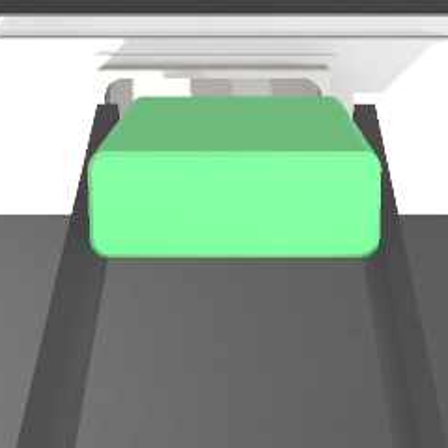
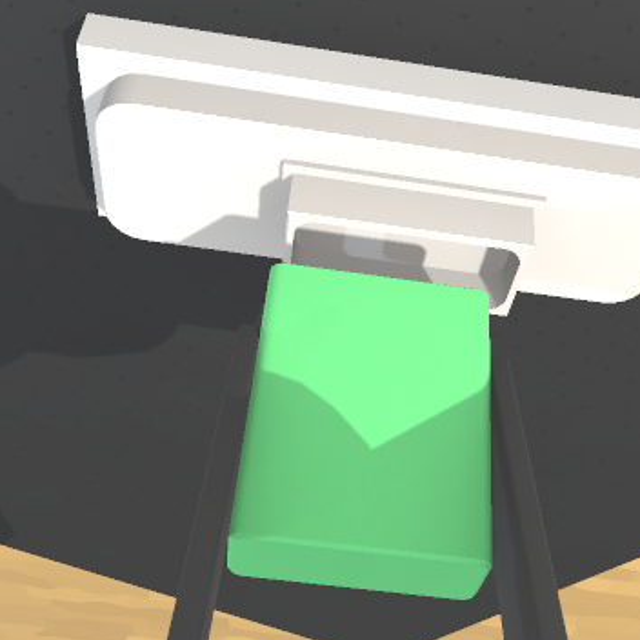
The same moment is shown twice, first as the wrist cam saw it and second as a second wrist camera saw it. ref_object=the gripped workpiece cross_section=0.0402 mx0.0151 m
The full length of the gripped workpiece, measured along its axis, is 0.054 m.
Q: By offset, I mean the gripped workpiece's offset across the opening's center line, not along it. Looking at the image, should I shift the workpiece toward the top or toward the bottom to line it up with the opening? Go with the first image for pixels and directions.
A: Shift it toward the top of the image.
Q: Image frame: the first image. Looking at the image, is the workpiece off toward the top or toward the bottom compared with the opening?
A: It's off toward the bottom of the image.
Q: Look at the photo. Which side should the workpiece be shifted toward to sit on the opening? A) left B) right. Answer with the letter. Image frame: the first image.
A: A
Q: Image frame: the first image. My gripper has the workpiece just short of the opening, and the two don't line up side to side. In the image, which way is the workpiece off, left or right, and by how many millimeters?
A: Right, 4.7 mm
